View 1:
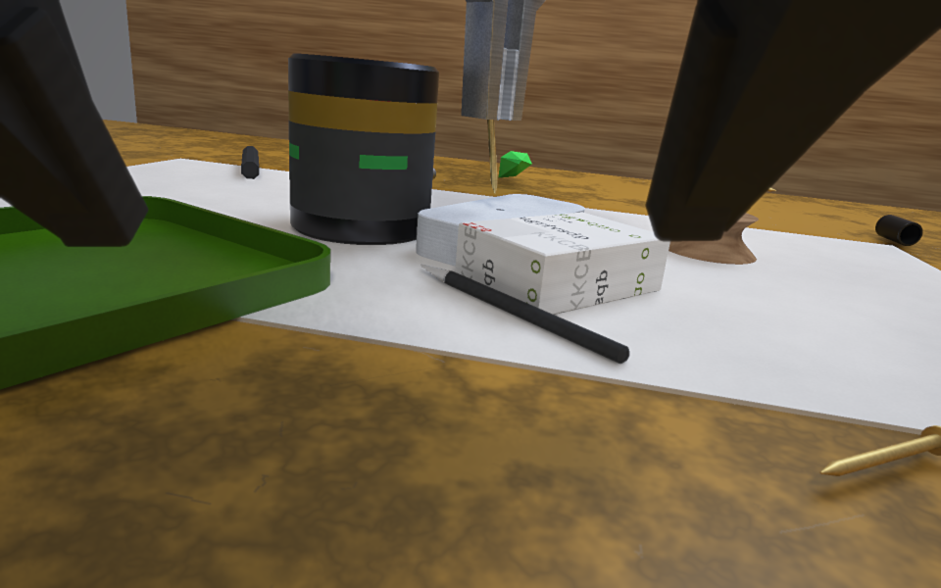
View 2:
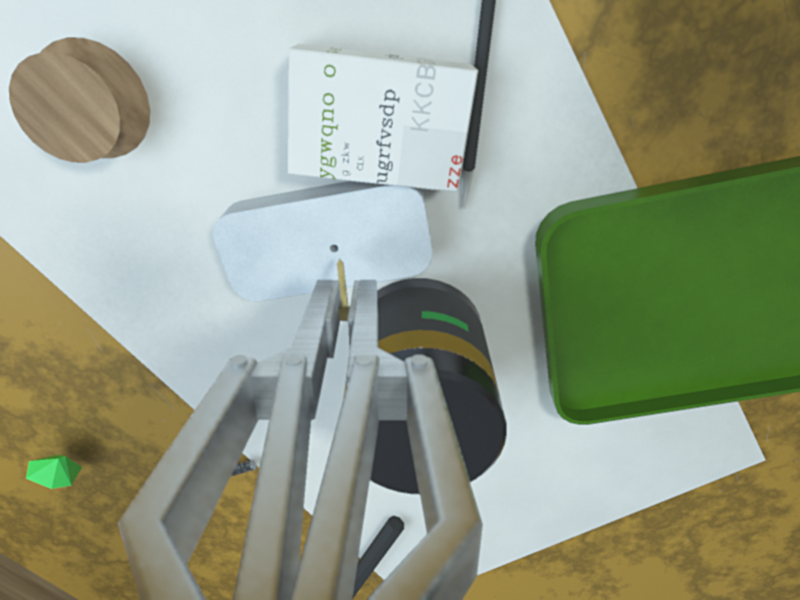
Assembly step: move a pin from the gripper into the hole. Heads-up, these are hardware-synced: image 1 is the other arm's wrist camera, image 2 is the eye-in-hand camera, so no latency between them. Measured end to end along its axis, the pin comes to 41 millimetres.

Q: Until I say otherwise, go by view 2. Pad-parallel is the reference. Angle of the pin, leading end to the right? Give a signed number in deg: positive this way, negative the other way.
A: -8
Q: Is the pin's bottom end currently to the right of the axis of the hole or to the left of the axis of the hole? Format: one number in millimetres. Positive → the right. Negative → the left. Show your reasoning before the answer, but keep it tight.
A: Leading end at x=339, y=258, hole at x=334, y=248
Gap along the axis ≈ 7.3 mm
Pushed straight in, it lands at x=341, y=251
Its miss has a component of 7.8 px to the right
Scale that way ≈ 2.33 px/mm
Offset = 7.8 / 2.33 = 3.3 mm
So: +3.3
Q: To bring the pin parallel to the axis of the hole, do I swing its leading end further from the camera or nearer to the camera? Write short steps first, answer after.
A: Leading end at x=339, y=258
30 mm back along its center line: x=343, y=298
If it were straight, that would be at x=332, y=292
The difference has a component of 2.9 px further from the camera
At about 2.32 px/mm, that's 2.9 / 2.32 = 1.2 mm
Its tail end leans asin(1.2 / 30) = 2° that way, so its leading end points nearer to the camera
So: further
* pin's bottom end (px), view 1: x=495, y=193
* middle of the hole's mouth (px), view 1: x=500, y=209
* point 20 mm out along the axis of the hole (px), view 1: x=504, y=165
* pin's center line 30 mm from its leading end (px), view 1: x=490, y=125
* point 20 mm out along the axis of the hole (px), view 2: x=328, y=268
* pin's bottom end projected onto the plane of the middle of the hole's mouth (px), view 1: x=493, y=209
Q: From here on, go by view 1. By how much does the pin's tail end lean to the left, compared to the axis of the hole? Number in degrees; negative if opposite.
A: +9
